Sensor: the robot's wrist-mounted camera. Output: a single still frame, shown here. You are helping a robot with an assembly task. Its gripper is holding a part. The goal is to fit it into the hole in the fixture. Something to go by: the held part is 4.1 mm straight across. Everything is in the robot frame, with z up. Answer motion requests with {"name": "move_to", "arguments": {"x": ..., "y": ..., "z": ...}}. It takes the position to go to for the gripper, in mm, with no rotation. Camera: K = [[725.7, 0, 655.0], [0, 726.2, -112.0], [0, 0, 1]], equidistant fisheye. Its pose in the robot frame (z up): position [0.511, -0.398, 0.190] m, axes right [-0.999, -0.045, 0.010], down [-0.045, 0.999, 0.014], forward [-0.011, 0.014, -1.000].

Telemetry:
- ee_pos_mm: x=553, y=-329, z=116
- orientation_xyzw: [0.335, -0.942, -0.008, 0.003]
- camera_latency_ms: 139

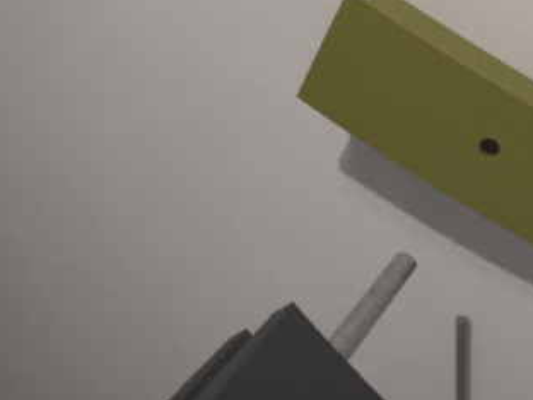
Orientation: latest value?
[0.335, -0.942, -0.008, 0.003]
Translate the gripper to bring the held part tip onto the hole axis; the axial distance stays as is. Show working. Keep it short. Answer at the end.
Now at x=553, y=-329, z=116
Move by x=-2, y=2, z=0
x: 553 - 2 = 551
y: -329 + 2 = -327
z: 116 + 0 = 116
Final answer: {"name": "move_to", "arguments": {"x": 551, "y": -327, "z": 116}}
